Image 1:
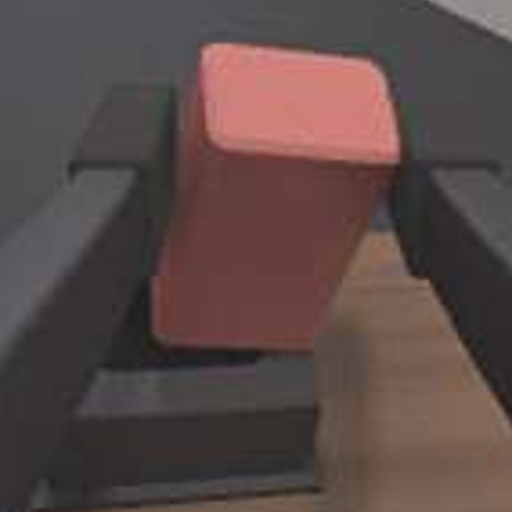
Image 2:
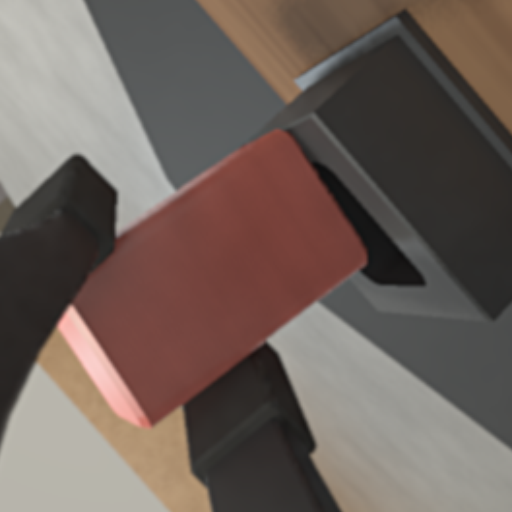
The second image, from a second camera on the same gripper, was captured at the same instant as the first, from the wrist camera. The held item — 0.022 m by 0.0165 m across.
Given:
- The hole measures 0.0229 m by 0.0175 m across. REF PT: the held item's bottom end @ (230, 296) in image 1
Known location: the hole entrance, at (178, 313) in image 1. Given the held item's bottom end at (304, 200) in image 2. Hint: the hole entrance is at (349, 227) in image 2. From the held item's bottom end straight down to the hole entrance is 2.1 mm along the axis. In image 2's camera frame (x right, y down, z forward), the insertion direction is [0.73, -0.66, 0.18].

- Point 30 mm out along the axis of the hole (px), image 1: (185, 149)
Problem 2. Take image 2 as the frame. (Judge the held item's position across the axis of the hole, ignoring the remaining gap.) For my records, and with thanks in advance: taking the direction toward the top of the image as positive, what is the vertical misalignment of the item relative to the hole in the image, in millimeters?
+7.1 mm
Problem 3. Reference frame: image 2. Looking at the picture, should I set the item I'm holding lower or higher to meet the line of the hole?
lower
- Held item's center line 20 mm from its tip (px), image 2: (195, 278)
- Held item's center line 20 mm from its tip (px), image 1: (264, 202)
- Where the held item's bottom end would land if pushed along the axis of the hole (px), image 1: (229, 306)
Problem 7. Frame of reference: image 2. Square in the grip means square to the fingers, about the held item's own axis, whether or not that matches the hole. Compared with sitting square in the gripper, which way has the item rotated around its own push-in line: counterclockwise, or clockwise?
It has rotated counterclockwise, by 6 degrees.
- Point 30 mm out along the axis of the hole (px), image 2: (199, 373)
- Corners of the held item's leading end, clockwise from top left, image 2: (246, 150), (289, 129), (370, 255), (318, 262)
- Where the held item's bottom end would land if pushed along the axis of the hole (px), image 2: (315, 190)
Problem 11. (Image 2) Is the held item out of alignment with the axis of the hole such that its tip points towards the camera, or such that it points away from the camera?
Away
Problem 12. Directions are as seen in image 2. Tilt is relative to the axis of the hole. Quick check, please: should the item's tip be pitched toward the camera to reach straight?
Yes
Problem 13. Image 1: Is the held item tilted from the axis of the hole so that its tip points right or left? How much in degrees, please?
9° left
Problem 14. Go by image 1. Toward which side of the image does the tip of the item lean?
Left
